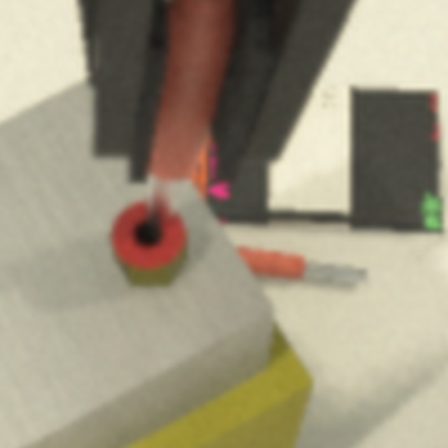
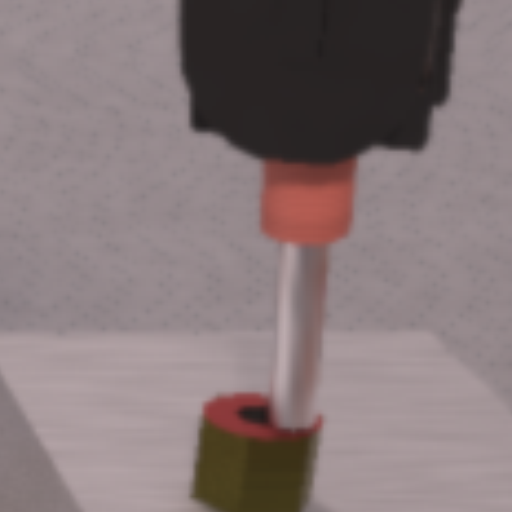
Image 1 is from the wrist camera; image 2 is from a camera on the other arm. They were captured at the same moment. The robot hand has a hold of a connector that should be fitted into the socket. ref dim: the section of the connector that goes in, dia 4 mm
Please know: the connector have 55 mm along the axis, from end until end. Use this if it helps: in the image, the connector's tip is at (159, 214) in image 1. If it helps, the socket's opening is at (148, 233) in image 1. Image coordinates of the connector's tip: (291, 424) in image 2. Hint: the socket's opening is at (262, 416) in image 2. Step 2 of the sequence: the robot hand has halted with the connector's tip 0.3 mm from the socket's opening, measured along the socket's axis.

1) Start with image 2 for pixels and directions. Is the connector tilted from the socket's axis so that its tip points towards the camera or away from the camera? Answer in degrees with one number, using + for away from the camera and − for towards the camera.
+7
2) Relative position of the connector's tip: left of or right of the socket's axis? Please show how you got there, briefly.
Tip at (291, 424), socket at (262, 416)
Gap along the axis ≈ 0.3 mm
Pushed straight in, it lands at (290, 427)
Its miss has a component of 29.5 px right
Scale that way ≈ 12.28 px/mm
Offset = 29.5 / 12.28 = 2.4 mm
=> Right
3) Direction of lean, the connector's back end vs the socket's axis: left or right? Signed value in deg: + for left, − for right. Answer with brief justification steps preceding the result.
Tip at (291, 424)
20 mm back along its center line: (307, 203)
If it were straight, that would be at (325, 194)
The difference has a component of 17.3 px left
At about 12.94 px/mm, that's 17.3 / 12.94 = 1.3 mm
Its back end leans asin(1.3 / 20) = 4° that way, so its tip points right
=> +4
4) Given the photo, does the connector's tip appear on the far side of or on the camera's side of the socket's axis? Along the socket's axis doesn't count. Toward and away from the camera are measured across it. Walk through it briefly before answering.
Image 2: tip at (291, 424), socket at (262, 416)
Image 1: tip at (159, 214), socket at (148, 233)
Let g be the gap along the axis, d the offset away from image 2's camera, and s the offset to the right in image 2
s ≈ 2.4 mm
In image 2 it looks -0.4 mm out along the axis: 0.93 g + 0.37 d = -0.4
In image 1 it looks 1.8 mm across the axis (right is positive): -1.0 d - 0.04 s = 1.8
Solving: g = 0.3 mm, d = -1.9 mm
=> Camera's side
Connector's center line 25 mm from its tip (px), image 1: (176, 127)
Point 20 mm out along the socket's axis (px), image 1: (139, 161)
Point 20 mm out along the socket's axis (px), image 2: (295, 189)
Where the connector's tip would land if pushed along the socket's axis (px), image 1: (159, 215)
